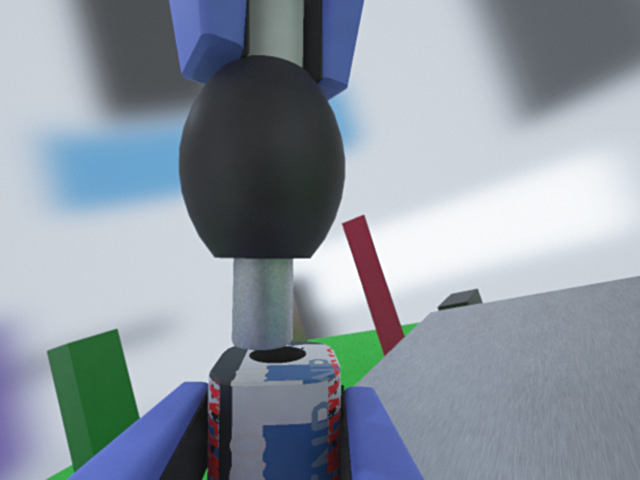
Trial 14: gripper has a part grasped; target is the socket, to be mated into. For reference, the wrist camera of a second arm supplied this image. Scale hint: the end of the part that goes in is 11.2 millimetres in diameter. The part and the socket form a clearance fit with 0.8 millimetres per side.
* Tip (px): (262, 341)
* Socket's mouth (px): (278, 353)
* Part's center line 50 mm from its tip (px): (267, 81)
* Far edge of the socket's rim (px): (277, 346)
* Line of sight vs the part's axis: 75°
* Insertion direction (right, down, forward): [0.00, 1.00, -0.04]
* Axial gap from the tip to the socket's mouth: 7 mm
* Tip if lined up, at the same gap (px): (278, 324)
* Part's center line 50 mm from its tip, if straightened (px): (264, 80)
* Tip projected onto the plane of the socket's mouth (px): (262, 378)
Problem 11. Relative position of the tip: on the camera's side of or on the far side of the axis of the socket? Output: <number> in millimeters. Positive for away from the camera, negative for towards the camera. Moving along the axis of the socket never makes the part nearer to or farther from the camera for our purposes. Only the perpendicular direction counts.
-14
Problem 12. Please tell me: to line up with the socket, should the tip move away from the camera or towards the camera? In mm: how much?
Away, 14 mm
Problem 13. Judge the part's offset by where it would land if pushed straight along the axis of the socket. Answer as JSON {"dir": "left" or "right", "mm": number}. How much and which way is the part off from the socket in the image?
{"dir": "left", "mm": 3}
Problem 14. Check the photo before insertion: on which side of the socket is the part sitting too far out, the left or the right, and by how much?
The left, 3 mm
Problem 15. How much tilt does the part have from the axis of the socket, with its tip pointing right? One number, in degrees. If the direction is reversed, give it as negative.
-1
